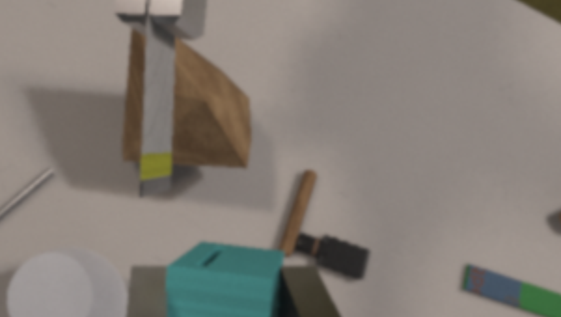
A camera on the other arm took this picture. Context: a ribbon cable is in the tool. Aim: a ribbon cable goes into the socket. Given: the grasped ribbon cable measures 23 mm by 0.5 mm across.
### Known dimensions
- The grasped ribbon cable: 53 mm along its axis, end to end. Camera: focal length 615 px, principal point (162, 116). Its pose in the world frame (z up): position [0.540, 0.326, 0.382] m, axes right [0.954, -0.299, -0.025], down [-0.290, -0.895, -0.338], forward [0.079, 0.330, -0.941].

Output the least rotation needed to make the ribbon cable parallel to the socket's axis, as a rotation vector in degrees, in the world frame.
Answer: [0, 1, -2]

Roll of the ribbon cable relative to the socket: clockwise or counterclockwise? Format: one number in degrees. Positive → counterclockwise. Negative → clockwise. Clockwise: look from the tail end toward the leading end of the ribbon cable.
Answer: -2.2

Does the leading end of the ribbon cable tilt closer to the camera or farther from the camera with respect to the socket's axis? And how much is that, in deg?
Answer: 0.6° farther

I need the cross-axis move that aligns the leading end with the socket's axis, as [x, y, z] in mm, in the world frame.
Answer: [11.8, -8.8, 11.7]

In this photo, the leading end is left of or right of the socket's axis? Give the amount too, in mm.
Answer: 14.1 mm left

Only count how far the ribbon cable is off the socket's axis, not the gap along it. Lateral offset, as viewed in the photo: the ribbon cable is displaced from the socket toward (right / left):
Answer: Left

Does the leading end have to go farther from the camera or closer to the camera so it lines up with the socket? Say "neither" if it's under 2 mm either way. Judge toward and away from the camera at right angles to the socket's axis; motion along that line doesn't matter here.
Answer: Closer

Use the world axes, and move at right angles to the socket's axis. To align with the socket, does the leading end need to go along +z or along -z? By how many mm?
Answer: Unclear from this view: somewhere between 3.0 mm +z and 14.0 mm +z. A closer look or another angle would help.
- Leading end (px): (156, 193)
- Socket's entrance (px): (212, 255)
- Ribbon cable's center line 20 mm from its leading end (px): (159, 112)
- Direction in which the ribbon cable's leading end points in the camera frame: [-0.04, 1.00, -0.03]
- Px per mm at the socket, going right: 4.5
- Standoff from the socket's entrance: 11.8 mm
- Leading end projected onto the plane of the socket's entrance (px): (152, 241)
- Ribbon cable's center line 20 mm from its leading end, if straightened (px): (162, 112)
